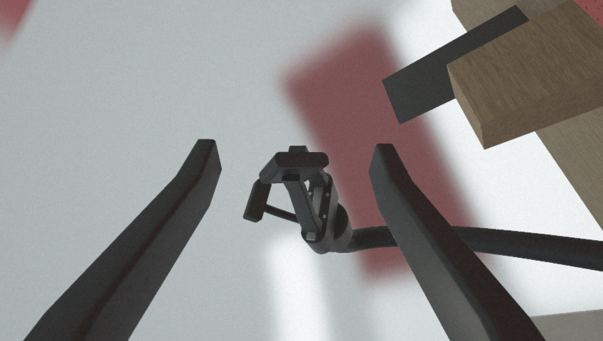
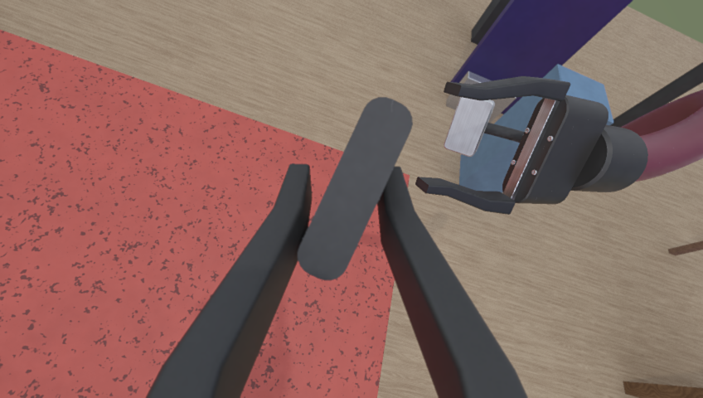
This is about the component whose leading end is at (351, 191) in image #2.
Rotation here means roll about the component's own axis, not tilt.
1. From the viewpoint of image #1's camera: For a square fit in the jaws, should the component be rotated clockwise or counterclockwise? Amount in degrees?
Clockwise, 24 degrees
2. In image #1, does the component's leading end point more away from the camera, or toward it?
Toward
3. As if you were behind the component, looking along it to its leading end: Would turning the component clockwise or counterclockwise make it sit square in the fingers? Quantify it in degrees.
Counterclockwise, 24 degrees
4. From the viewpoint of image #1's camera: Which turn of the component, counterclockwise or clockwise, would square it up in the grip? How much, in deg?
Clockwise, 24 degrees
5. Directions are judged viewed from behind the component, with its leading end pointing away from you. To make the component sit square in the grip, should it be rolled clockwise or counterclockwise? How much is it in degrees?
Counterclockwise, 24 degrees
